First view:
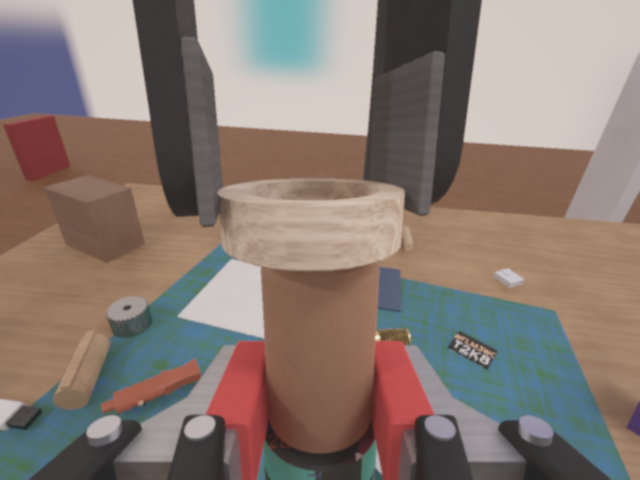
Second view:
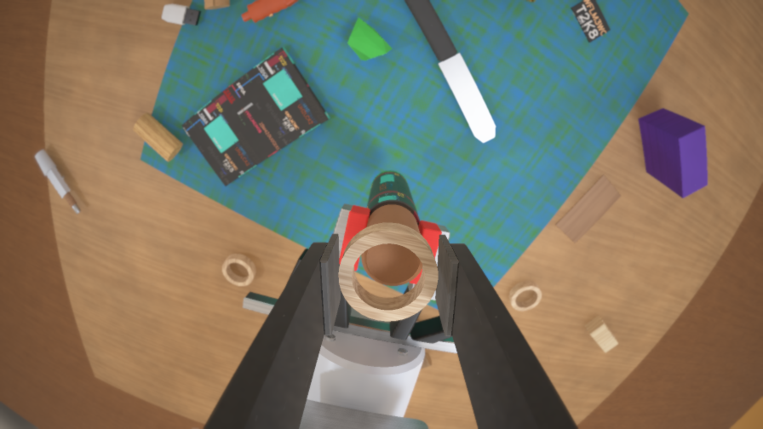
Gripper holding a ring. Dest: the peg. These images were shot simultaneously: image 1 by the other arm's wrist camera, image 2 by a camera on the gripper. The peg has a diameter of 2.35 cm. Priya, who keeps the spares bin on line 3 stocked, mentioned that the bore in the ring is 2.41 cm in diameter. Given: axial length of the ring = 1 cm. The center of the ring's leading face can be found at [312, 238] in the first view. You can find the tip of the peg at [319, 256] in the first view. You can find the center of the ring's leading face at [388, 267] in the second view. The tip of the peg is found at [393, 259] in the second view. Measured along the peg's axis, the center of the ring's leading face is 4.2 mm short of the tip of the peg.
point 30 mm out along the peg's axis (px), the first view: [319, 92]
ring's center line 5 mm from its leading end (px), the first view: [311, 213]
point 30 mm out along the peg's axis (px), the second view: [395, 296]
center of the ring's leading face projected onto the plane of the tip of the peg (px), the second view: [388, 262]
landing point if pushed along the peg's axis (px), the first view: [312, 259]

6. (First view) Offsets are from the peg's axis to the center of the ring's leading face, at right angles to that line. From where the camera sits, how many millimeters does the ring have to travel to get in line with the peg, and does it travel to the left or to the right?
1.5 mm, to the right

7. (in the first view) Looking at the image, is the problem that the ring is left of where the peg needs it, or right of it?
It's left of it.

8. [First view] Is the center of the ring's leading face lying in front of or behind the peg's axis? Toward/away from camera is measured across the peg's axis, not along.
in front
